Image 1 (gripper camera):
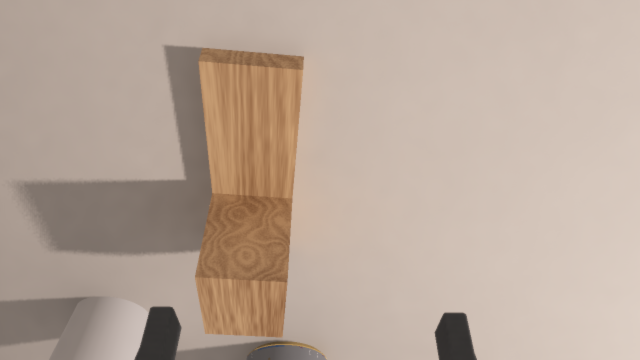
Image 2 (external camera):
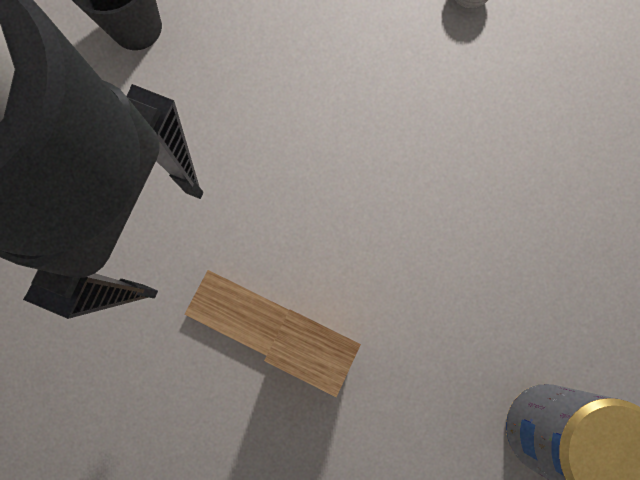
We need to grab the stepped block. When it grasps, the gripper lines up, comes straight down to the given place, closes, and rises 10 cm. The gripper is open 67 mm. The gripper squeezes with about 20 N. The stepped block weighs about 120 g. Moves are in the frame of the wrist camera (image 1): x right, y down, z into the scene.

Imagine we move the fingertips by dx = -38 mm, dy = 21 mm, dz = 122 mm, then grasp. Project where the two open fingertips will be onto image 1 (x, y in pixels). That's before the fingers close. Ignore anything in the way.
(173, 290) and (305, 292)

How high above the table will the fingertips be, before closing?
57 mm

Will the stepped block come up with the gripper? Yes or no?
Yes

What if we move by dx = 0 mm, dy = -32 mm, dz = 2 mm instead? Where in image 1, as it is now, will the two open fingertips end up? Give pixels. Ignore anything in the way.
(180, 191) and (436, 197)

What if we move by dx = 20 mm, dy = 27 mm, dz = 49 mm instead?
(275, 353) and (461, 356)

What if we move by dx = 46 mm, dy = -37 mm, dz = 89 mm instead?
(341, 175) and (491, 179)

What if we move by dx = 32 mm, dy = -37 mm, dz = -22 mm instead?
(301, 173) and (616, 180)

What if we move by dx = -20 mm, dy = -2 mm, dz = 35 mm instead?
(148, 280) and (351, 285)
